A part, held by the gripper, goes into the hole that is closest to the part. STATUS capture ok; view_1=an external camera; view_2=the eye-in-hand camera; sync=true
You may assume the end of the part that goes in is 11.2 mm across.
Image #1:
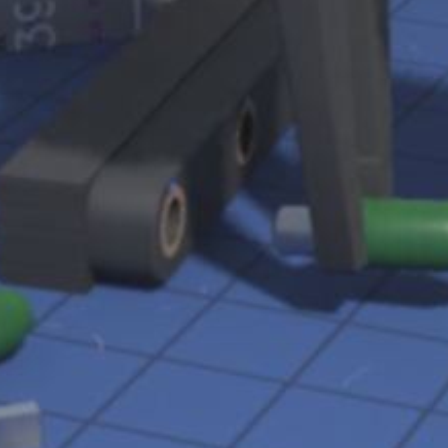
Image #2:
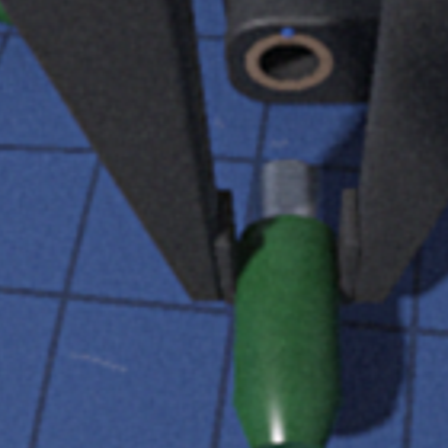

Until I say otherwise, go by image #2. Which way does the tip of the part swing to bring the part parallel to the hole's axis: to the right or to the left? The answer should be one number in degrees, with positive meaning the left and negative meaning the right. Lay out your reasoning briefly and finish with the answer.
Tip at (288, 172)
30 mm back along its center line: (288, 333)
If it were straight, that would be at (286, 340)
The difference has a component of 1.0 px to the right
At about 6.64 px/mm, that's 1.0 / 6.64 = 0.2 mm
Its tail end leans asin(0.2 / 30) = 0° that way
=> 0

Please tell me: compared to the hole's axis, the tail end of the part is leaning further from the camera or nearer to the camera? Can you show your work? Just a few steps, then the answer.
If it were straight, the part would be seen about 58° from end-on
It's seen about 53° from end-on
Its tail end leans 58 - 53 = 5° nearer to the camera, so its tip points further from the camera
=> nearer
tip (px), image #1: (276, 230)
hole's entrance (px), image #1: (172, 221)
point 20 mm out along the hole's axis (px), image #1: (255, 231)
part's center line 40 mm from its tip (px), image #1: (446, 236)
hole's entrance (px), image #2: (288, 63)
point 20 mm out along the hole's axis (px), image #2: (288, 150)
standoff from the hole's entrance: 25.0 mm
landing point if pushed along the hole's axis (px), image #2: (288, 59)
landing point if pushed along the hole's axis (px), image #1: (172, 218)

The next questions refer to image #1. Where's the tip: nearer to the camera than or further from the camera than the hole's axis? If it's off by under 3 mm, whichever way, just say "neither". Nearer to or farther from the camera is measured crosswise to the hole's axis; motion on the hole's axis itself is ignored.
neither
